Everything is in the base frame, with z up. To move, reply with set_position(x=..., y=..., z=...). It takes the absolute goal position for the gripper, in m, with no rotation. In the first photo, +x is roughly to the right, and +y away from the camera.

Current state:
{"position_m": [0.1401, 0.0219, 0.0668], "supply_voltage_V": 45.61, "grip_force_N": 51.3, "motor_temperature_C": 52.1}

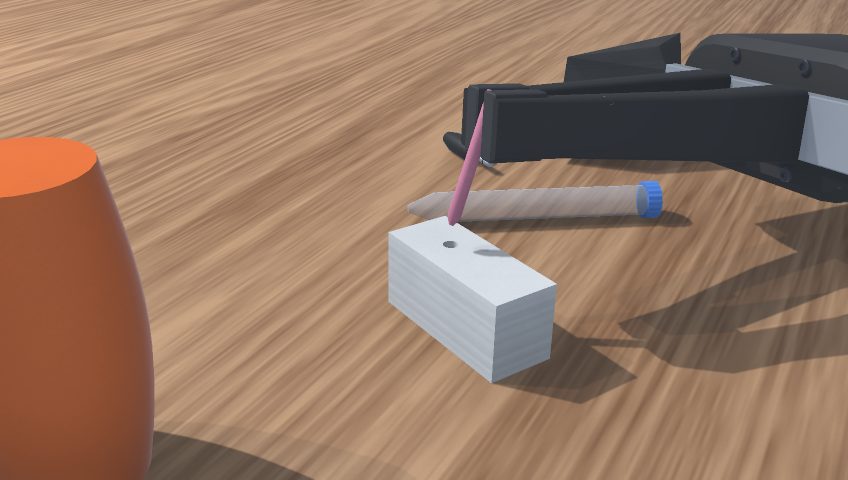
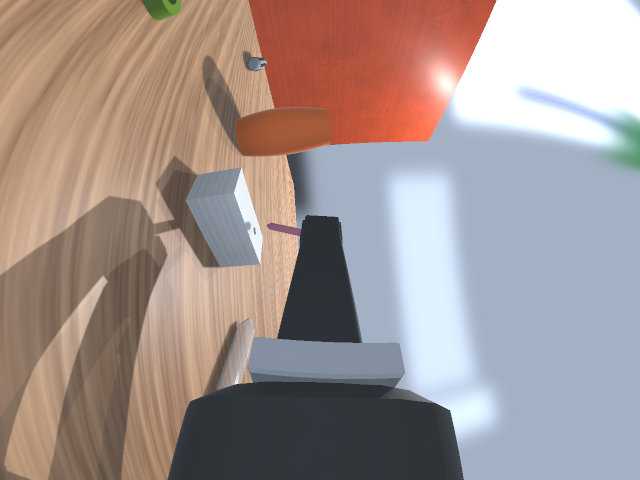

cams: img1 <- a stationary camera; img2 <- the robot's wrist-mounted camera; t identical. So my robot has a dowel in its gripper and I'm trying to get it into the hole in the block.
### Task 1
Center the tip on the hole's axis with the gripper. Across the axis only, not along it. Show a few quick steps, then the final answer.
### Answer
Now at [0.1401, 0.0219, 0.0668]
Move by [-0.0002, 0.0026, 0.0000]
x: 0.1401 - 0.0002 = 0.1399
y: 0.0219 + 0.0026 = 0.0245
z: 0.0668 + 0.0000 = 0.0668
Final answer: set_position(x=0.1399, y=0.0245, z=0.0668)
